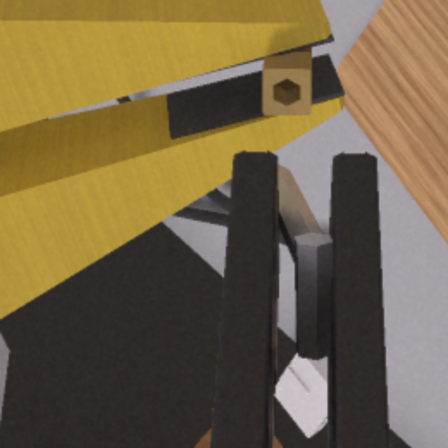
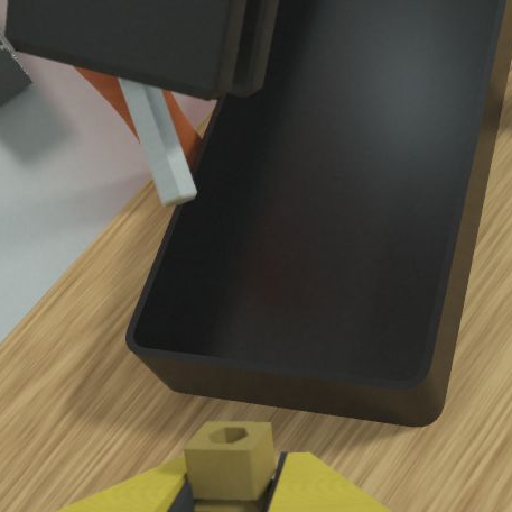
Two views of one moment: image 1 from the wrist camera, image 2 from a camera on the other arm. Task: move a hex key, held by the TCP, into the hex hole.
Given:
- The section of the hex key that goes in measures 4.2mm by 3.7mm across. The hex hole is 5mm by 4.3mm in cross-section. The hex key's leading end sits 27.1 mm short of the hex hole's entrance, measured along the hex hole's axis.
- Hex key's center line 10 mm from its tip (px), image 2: (149, 111)
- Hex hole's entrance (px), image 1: (286, 92)
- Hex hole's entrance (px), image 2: (228, 435)
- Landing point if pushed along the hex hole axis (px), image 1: (281, 81)
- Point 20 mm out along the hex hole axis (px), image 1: (283, 160)
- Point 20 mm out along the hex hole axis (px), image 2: (207, 265)
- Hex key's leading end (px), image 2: (180, 201)
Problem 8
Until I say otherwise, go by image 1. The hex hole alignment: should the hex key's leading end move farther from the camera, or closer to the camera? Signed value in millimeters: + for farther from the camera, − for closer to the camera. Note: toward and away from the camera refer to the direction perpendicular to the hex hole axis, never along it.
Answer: 2
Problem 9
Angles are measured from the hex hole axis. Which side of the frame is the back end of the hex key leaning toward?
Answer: Right
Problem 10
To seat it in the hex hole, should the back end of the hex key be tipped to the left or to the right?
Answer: left
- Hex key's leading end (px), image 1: (275, 177)
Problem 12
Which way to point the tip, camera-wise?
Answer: Toward the camera.
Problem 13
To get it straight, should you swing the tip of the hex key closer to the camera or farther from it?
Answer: closer
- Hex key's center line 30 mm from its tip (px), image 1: (313, 257)
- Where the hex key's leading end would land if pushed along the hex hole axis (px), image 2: (210, 437)
